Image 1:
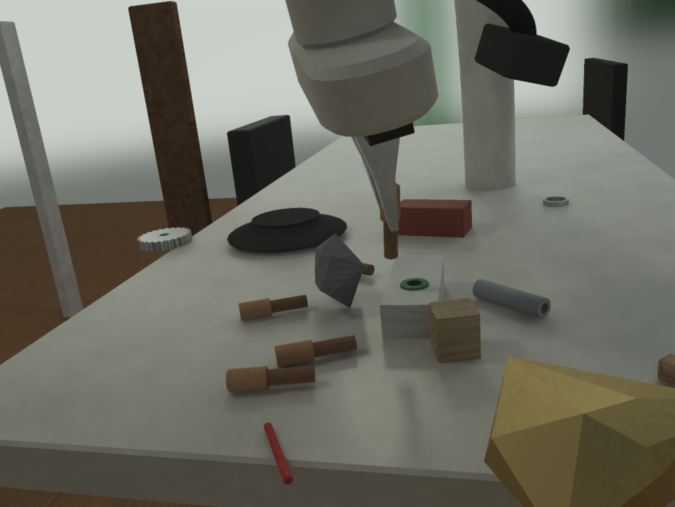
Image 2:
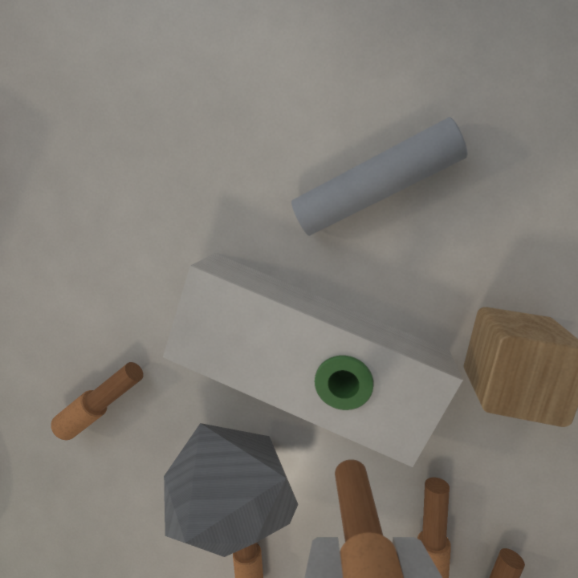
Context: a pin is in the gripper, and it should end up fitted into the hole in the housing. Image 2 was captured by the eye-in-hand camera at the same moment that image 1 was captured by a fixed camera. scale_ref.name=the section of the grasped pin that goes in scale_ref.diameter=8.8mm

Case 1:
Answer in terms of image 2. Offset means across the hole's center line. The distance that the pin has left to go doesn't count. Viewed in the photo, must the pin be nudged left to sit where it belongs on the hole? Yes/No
Yes
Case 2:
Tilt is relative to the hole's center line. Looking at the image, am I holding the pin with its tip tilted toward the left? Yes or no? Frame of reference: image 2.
Yes
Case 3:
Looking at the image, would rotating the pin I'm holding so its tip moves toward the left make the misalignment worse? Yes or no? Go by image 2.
Yes
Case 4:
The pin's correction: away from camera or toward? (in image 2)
Toward the camera.
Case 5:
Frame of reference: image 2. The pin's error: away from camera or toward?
Away from the camera.
